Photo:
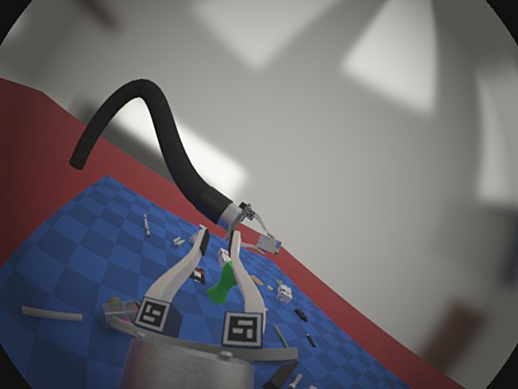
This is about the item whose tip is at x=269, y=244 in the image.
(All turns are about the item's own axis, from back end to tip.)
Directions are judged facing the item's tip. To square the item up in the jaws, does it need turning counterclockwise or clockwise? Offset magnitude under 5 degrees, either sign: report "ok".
Clockwise

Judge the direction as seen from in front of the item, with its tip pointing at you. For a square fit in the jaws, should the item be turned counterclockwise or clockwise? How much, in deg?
Clockwise, 13 degrees

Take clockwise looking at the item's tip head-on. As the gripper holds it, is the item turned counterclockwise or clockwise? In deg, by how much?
Counterclockwise, 13 degrees
